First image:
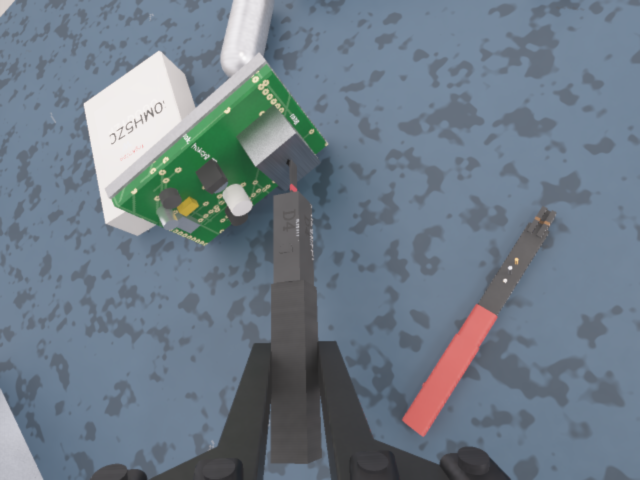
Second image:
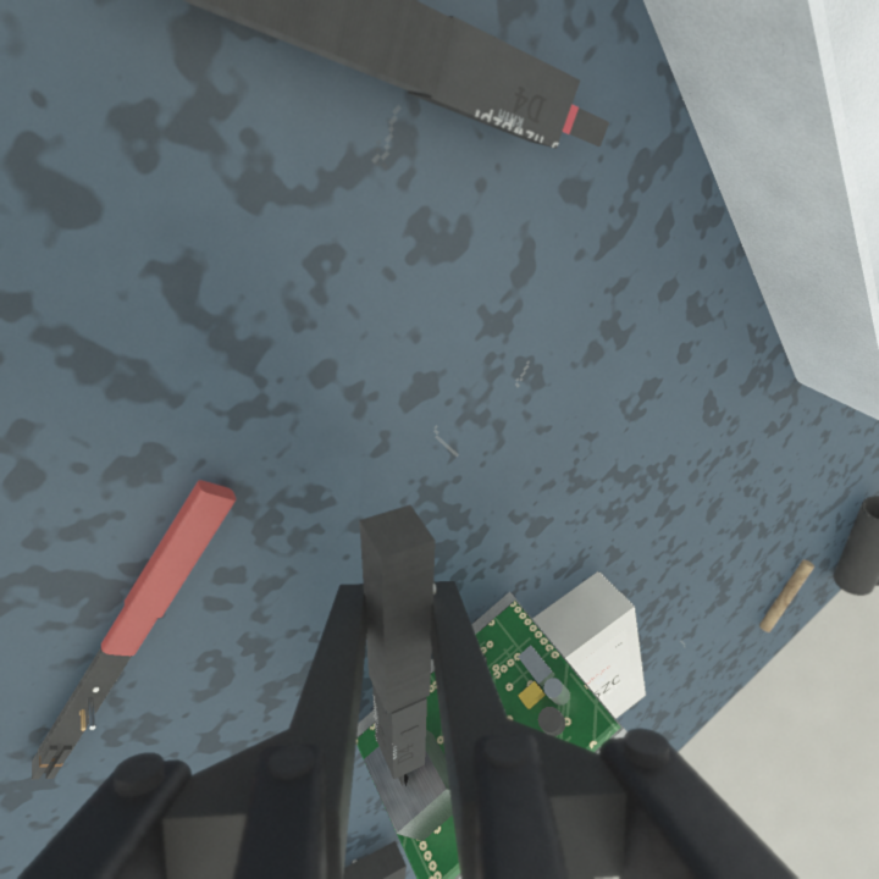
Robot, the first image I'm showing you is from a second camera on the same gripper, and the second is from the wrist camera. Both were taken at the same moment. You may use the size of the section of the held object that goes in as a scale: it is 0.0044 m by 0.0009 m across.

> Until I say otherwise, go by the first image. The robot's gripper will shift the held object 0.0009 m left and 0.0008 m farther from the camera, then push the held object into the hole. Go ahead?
No. Tilt the held object's back end 31° right, pivoting on its tip. Twist it 2° counterclockwise, as seen from its back end. Then make that move, and slide it straight in.

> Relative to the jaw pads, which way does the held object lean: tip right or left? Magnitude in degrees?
0°
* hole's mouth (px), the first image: x=290, y=164
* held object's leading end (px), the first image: x=292, y=162
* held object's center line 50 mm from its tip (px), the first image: x=295, y=326
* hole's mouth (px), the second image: x=403, y=773
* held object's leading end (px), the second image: x=400, y=778
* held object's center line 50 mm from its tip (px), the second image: x=398, y=651
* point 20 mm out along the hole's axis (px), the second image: x=361, y=755
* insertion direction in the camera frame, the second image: [0.43, 0.58, 0.69]
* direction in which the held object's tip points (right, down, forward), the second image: [-0.03, 0.82, 0.57]
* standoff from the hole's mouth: 0.0006 m
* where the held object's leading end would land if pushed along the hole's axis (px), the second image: x=401, y=778
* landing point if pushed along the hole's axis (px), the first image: x=291, y=161

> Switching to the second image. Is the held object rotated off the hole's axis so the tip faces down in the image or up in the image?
down
